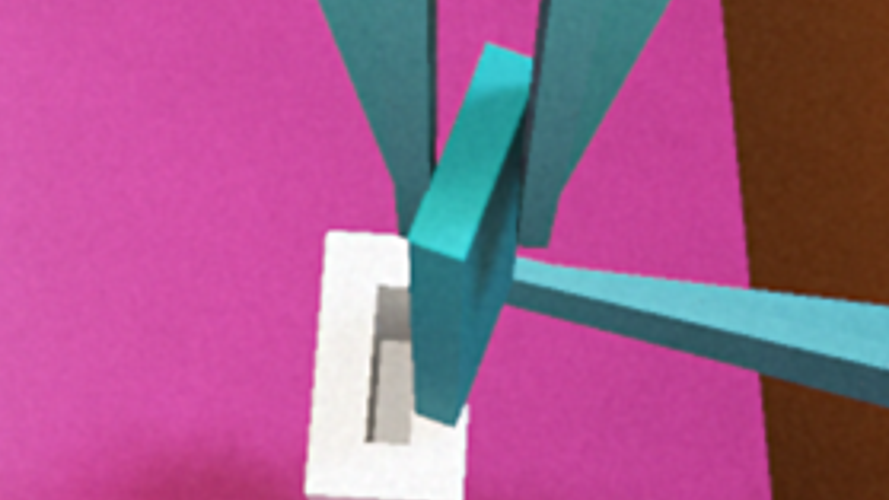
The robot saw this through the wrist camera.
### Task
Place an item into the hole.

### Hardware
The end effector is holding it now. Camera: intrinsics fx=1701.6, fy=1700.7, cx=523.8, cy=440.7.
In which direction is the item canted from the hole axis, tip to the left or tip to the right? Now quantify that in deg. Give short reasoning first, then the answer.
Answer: Tip at [464, 348]
50 mm back along its center line: [472, 198]
If it were straight, that would be at [472, 198]
The difference has a component of 0.0 px to the left
At about 10.25 px/mm, that's 0.0 / 10.25 = 0.0 mm
Its rear end leans asin(0.0 / 50) = 0° that way
Answer: 0°

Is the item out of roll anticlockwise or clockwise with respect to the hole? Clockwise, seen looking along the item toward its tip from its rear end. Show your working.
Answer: Across its tip, its midline runs from [443, 340] to [484, 355]
Matched to the hole, that would run from [442, 346] to [486, 349]
So it's rolled about 17° clockwise
Answer: Clockwise

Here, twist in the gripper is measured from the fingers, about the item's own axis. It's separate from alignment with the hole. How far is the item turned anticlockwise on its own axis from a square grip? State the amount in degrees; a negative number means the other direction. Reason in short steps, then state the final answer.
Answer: Across its tip, its midline runs from [443, 340] to [484, 355]
Square in the fingers, that would run from [442, 346] to [486, 349]
So it's rolled about 17° clockwise
Answer: -17

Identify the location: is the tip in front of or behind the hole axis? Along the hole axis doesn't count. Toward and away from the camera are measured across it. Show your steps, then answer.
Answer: Tip at [464, 348], hole at [393, 364]
Gap along the axis ≈ 3.2 mm
Pushed straight in, it lands at [463, 355]
Its miss has a component of 7.6 px away from the viewer
Scale that way ≈ 7.51 px/mm
Offset = 7.6 / 7.51 = 1.0 mm
Answer: Behind
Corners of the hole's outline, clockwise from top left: [375, 283], [422, 286], [410, 446], [363, 443]
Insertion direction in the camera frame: [-0.05, 0.24, 0.97]
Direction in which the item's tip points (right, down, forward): [-0.05, 0.24, 0.97]
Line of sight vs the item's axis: 17°
